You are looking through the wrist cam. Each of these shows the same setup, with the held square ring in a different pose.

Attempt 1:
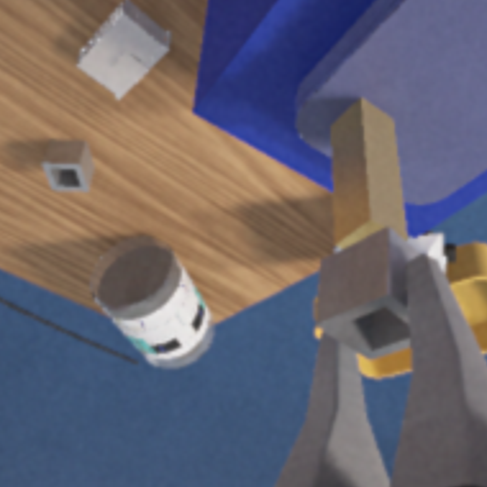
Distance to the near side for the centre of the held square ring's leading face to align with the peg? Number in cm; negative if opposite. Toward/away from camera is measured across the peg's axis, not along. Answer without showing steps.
-0.45
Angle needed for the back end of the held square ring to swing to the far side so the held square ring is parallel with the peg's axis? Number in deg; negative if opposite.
+2
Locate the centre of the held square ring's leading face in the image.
[378, 264]
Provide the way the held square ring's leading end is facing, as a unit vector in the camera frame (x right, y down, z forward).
[0.11, -0.84, 0.53]

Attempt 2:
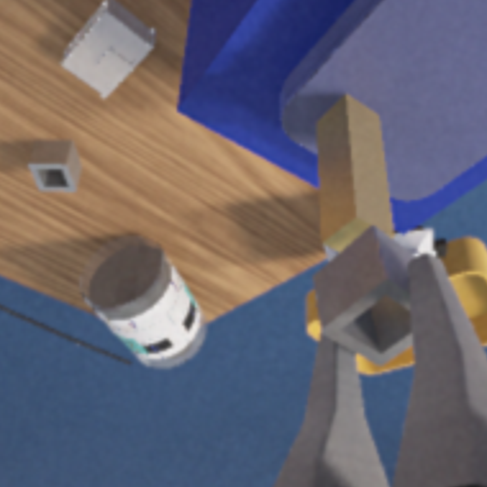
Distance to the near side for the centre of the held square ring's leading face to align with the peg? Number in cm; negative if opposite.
-0.08
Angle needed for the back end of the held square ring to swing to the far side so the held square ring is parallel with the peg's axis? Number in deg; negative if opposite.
+13
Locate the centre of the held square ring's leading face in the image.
[370, 270]
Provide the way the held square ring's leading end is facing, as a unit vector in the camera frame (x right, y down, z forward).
[-0.04, -0.72, 0.70]

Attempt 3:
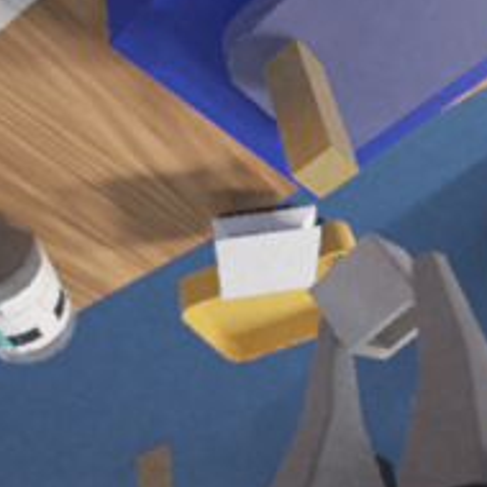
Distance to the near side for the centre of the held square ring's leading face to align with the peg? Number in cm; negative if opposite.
+0.38
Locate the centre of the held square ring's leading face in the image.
[356, 270]
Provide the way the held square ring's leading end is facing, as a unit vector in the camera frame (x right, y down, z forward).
[-0.46, -0.76, 0.46]

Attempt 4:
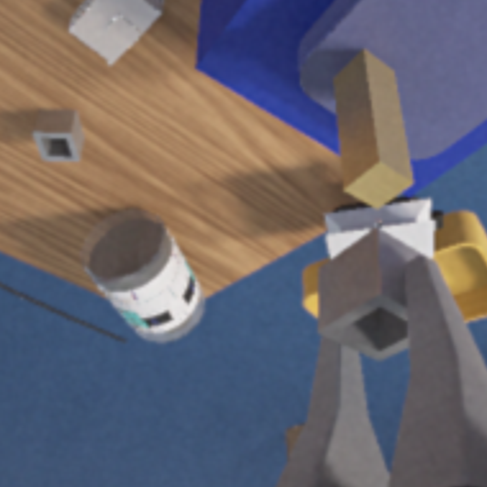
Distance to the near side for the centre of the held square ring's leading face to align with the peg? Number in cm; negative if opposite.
-0.26
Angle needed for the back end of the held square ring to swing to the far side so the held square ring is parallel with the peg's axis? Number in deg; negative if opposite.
+4
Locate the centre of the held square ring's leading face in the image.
[376, 265]
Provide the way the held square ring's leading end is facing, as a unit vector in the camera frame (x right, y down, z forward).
[0.06, -0.84, 0.54]

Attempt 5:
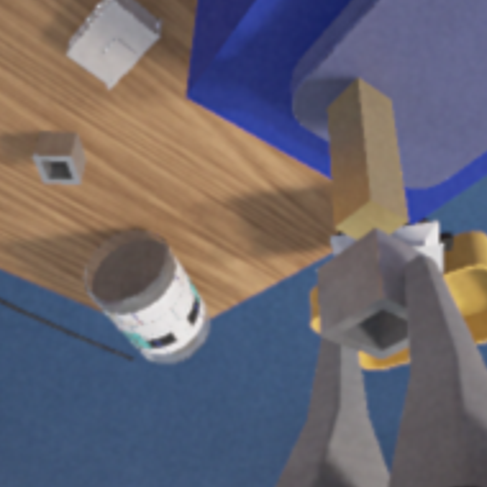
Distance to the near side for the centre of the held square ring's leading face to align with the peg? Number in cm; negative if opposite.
0.00
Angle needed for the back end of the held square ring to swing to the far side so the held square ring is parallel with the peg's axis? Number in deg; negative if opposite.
0
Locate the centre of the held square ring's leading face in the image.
[375, 264]
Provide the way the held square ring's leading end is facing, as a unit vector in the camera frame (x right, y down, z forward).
[0.01, -0.86, 0.51]

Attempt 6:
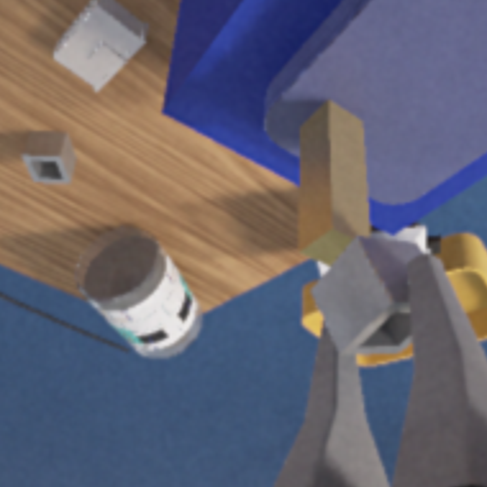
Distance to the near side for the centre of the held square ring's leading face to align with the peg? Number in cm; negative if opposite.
-0.39
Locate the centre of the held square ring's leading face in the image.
[363, 266]
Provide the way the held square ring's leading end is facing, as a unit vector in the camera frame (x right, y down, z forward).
[-0.33, -0.81, 0.48]

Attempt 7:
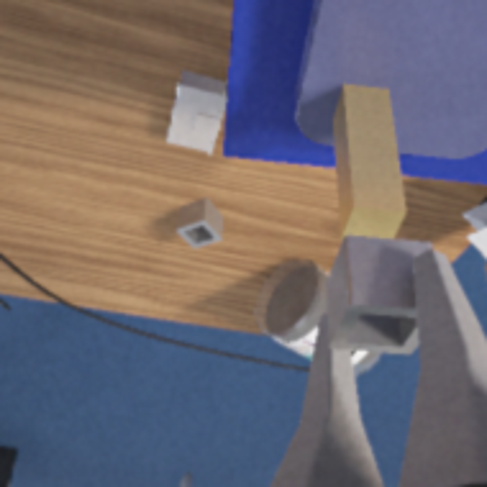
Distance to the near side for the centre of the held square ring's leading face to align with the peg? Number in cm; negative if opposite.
0.00
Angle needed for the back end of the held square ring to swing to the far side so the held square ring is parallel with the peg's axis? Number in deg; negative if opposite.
0
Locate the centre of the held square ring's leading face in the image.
[375, 263]
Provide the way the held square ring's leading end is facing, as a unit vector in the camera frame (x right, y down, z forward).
[0.01, -0.86, 0.51]

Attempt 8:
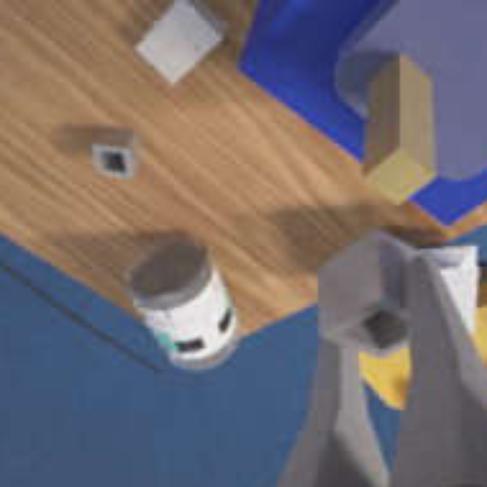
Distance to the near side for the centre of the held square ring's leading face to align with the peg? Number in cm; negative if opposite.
+0.50
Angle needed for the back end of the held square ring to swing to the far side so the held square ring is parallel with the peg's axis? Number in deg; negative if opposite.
-7
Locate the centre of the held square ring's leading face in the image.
[375, 264]
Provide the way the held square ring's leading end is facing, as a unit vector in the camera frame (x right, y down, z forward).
[0.01, -0.86, 0.51]
